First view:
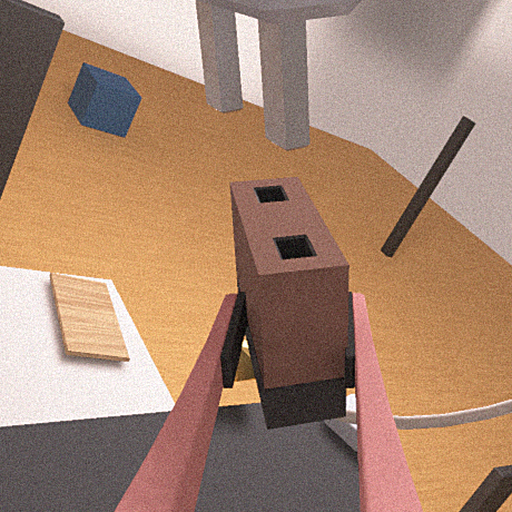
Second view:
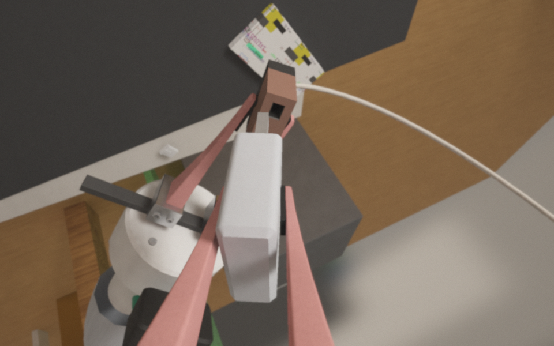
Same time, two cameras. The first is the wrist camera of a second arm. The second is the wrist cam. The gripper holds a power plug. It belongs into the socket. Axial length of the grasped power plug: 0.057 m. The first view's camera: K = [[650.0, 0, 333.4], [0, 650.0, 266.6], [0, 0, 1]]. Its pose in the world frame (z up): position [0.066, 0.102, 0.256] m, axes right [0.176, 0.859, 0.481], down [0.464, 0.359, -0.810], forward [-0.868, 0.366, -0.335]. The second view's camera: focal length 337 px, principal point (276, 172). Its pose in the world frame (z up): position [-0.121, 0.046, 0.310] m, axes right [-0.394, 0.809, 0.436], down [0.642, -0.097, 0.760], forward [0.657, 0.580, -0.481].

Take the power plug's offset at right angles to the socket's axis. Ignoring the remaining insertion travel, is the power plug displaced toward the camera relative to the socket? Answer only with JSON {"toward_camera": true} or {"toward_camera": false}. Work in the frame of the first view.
{"toward_camera": false}

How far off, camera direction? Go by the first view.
5.3 mm too far from the camera.

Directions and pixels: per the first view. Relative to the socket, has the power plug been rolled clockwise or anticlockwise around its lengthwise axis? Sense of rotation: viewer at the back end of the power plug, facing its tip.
Anticlockwise

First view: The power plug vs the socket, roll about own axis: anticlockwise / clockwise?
Anticlockwise

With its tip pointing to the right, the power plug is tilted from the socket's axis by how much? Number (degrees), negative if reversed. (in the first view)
1.3

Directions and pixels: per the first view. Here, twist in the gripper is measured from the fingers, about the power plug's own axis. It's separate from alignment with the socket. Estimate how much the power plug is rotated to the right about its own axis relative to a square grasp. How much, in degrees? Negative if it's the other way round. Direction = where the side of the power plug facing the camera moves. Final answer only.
0.0

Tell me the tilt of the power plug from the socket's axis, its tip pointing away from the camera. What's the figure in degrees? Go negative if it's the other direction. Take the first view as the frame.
2.4

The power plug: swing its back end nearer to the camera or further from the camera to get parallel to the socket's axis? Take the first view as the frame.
Further

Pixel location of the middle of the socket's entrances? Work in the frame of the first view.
(281, 217)

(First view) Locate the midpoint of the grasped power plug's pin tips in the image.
(253, 124)

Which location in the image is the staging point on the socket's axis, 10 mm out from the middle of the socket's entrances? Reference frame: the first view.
(279, 159)

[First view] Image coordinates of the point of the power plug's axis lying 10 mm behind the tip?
(249, 61)

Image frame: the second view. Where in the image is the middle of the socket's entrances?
(267, 130)

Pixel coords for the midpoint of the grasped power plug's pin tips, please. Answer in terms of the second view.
(264, 140)

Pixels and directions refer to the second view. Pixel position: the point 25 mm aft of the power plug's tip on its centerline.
(259, 187)

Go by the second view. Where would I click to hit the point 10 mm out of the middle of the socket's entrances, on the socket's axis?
(267, 145)

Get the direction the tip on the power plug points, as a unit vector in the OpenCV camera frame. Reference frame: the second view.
[0.05, -0.73, 0.68]

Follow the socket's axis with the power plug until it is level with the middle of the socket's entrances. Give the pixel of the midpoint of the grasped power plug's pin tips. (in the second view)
(265, 119)

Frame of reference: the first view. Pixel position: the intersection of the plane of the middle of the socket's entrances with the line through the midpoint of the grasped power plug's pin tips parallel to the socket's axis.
(258, 206)

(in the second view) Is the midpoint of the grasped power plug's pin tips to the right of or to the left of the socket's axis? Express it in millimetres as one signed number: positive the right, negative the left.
-1.4

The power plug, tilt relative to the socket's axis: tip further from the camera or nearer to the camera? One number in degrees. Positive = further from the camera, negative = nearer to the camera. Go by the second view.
-1.6

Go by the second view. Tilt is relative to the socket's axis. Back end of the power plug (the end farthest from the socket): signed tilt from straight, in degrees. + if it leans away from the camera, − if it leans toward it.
1.6°
